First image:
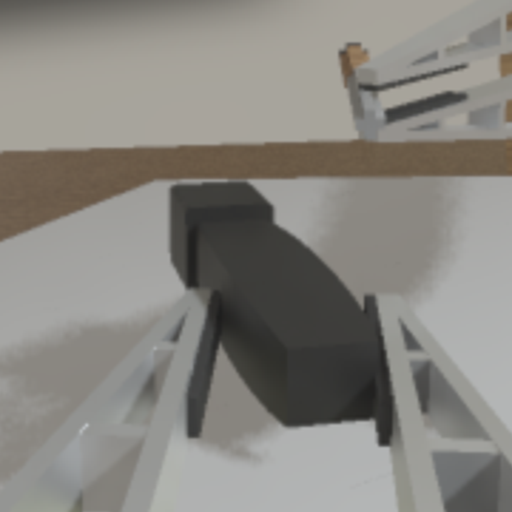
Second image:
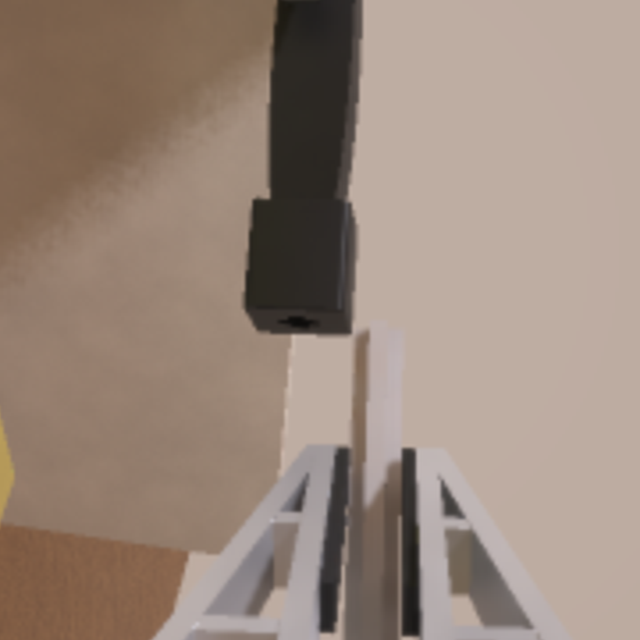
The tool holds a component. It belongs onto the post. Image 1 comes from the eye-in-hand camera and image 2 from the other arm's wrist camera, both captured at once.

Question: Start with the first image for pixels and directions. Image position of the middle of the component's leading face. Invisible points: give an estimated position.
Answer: [209, 222]

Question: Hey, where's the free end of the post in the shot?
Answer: [370, 124]

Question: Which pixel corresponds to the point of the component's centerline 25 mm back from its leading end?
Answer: [240, 262]

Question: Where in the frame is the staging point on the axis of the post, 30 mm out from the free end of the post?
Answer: [380, 163]

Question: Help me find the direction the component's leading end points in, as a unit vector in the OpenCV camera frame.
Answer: [-0.19, -0.19, 0.96]

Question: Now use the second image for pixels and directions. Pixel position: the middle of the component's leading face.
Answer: [298, 322]

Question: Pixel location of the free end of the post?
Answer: [378, 333]

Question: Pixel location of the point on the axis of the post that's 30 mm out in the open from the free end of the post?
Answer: [383, 147]

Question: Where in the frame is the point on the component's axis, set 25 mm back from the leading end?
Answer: [309, 171]

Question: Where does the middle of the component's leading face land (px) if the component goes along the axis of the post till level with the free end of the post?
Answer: [290, 442]

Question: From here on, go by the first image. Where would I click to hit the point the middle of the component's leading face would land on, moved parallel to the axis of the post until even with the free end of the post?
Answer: [219, 190]

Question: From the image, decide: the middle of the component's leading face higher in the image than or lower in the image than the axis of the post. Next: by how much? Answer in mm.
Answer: 14.7 mm lower

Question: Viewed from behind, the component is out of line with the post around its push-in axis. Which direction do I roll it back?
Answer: Counterclockwise

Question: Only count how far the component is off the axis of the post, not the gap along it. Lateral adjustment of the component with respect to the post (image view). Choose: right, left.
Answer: Right

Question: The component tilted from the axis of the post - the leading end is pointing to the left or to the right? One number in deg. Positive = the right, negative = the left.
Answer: -17

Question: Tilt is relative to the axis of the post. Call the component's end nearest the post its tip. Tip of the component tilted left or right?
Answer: Left

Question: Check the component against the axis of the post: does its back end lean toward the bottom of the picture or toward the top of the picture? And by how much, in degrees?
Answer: 3° up

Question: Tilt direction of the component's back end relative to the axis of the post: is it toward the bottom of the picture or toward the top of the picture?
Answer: Up
